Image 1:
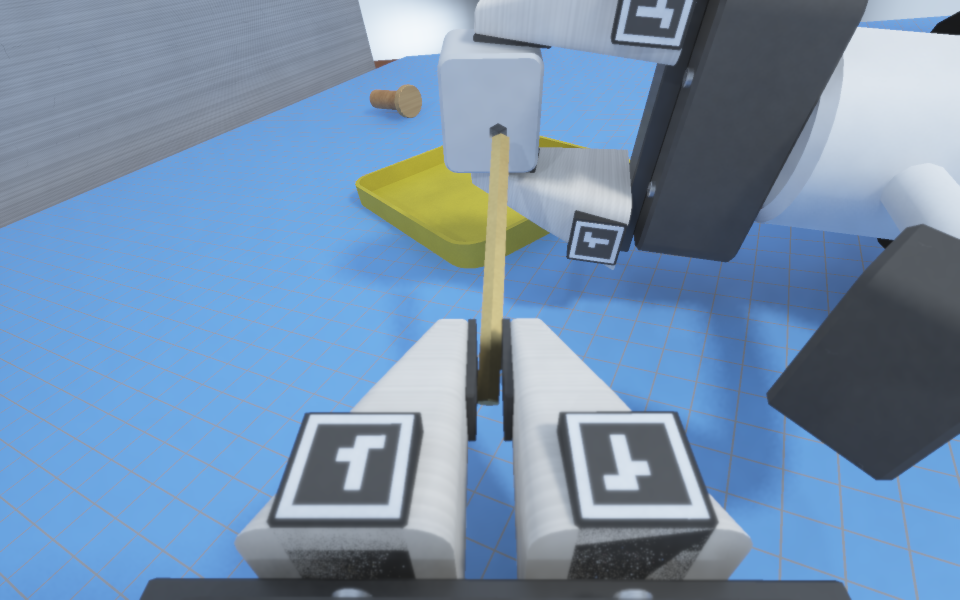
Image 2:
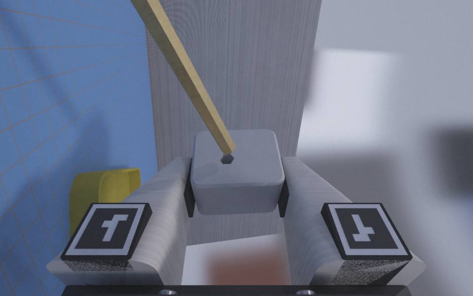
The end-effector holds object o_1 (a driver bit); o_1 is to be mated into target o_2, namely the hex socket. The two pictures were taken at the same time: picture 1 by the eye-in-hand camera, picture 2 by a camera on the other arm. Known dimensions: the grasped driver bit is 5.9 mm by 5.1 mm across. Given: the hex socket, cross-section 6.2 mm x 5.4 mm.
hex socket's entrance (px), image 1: (498, 132)
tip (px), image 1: (500, 139)
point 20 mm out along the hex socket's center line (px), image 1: (498, 165)
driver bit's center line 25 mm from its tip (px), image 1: (497, 209)
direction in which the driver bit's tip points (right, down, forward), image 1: [0.06, -0.90, 0.43]
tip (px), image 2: (228, 149)
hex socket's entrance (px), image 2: (226, 158)
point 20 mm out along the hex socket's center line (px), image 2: (225, 122)
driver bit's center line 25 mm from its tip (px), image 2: (199, 97)
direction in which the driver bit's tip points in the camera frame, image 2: [0.34, 0.63, 0.70]
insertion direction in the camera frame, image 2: [-0.01, 0.65, 0.76]
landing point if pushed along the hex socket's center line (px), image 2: (229, 160)
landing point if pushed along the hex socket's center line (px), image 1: (500, 129)
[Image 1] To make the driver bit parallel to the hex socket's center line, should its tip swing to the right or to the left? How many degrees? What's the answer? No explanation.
3° left
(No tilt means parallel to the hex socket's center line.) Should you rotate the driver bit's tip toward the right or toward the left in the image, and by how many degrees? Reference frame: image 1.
Toward the left, 3°
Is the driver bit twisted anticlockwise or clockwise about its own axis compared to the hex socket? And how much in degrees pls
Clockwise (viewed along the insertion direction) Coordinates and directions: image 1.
0°
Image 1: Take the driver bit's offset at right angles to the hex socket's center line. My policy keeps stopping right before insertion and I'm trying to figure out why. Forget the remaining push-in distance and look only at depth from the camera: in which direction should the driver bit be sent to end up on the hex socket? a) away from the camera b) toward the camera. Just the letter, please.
a
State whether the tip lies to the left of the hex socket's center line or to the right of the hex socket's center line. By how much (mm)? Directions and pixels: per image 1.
1 mm right
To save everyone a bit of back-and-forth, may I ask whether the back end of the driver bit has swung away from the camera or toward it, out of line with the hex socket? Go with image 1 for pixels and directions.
Away
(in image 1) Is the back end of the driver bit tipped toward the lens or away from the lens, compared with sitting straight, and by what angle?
Away from the lens, 20°
